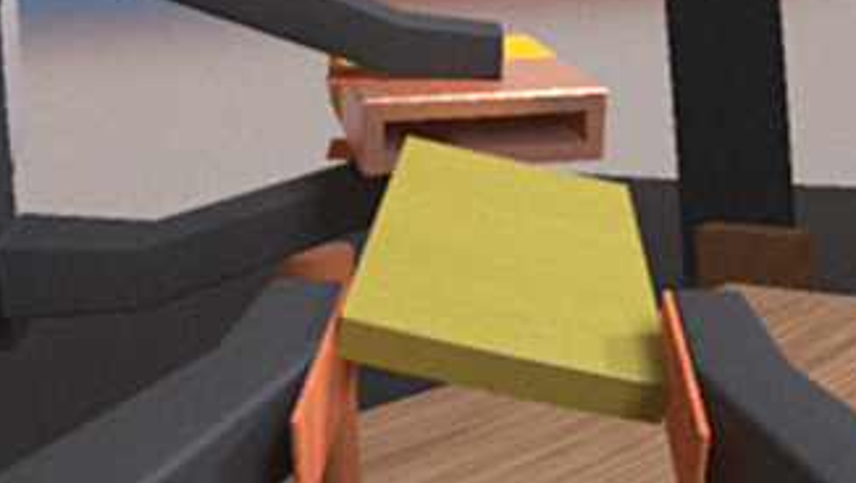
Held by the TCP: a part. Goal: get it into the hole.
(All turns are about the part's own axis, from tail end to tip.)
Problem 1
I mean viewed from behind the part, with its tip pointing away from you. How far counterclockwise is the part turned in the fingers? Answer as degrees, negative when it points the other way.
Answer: -12
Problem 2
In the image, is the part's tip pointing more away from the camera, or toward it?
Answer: Away
